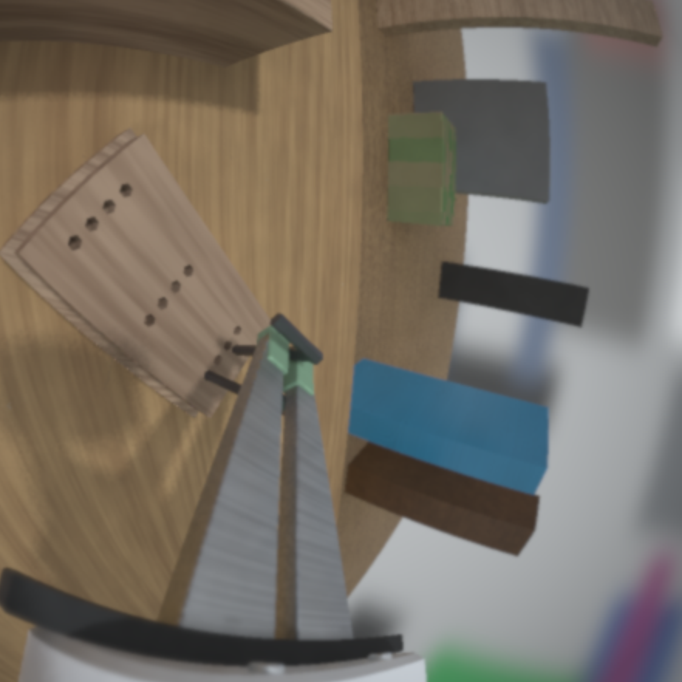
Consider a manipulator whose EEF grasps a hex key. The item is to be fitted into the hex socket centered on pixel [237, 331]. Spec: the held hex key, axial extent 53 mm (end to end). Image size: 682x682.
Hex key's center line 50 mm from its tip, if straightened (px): (338, 385)
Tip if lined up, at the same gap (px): (246, 333)
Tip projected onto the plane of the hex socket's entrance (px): (227, 346)

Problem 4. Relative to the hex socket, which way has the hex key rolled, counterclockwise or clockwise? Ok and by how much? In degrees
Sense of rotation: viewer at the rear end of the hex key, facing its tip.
Can't tell exactly from this view: probably between 23 deg clockwise and 28 deg counterclockwise. A closer look or another angle would help.

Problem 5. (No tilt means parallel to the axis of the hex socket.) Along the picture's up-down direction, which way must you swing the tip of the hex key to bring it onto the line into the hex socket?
Upward

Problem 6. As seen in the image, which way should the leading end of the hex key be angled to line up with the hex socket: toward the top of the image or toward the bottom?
top

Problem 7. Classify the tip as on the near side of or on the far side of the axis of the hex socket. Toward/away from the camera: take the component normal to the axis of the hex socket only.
Near side

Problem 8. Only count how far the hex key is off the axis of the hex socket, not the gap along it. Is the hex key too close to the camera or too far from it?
Too close

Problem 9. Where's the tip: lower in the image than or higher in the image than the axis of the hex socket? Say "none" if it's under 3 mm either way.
Lower

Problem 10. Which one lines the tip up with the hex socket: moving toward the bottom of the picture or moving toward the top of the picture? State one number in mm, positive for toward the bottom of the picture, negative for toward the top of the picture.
-7.9

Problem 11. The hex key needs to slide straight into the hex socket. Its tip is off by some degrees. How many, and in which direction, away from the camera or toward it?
20 degrees, away from the camera.

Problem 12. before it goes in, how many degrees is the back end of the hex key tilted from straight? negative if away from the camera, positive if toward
+20°
